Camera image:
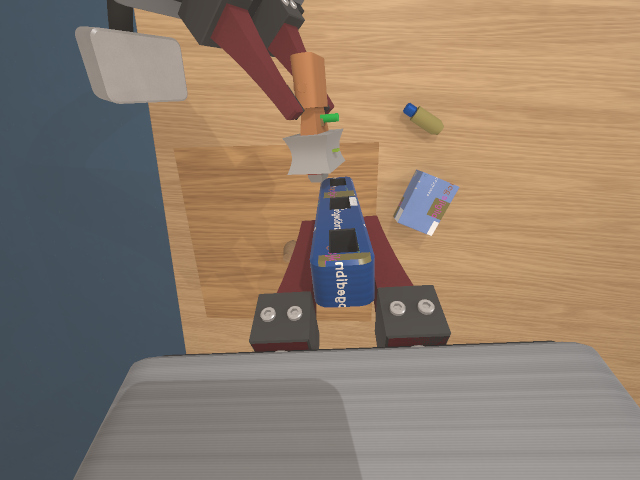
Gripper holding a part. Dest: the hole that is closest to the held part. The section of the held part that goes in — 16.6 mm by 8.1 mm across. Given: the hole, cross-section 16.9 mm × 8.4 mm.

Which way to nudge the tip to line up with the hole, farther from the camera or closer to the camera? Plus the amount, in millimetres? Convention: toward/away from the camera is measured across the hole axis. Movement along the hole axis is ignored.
Can't tell exactly from this view: somewhere between 2 mm closer and 9 mm farther. A closer look or another angle would help.

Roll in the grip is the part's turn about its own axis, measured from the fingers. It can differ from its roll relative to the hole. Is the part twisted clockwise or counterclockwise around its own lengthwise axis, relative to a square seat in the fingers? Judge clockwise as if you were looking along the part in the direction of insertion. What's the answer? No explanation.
counterclockwise

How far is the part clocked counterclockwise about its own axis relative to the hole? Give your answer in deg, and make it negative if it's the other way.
-15

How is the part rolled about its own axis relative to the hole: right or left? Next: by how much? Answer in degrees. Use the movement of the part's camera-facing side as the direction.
15 deg left

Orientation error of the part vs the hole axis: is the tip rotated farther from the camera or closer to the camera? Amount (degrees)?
0 deg

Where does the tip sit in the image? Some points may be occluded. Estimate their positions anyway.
(319, 179)

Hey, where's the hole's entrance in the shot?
(337, 181)

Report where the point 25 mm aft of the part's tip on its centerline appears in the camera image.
(315, 134)

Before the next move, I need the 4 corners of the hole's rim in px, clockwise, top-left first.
(330, 179), (344, 177), (345, 184), (330, 186)

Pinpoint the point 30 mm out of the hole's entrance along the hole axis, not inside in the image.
(334, 127)

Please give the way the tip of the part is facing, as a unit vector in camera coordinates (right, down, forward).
[0.10, 0.90, 0.43]

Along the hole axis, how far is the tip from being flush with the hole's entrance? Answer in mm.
2 mm

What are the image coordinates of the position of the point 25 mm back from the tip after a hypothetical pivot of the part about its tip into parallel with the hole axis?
(315, 134)

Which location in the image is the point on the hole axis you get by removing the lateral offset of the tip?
(337, 178)

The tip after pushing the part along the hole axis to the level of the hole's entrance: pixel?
(320, 183)
